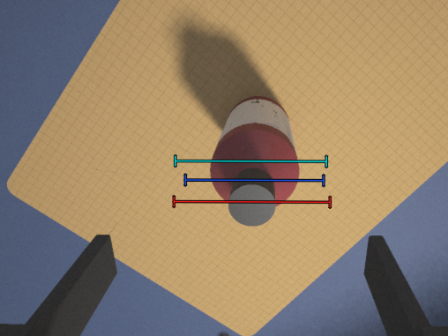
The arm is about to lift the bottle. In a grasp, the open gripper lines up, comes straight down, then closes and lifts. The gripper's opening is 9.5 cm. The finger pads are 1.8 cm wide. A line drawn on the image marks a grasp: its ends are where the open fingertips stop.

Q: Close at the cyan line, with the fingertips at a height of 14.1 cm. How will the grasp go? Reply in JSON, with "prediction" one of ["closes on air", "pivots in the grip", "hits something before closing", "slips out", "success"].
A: {"prediction": "slips out"}
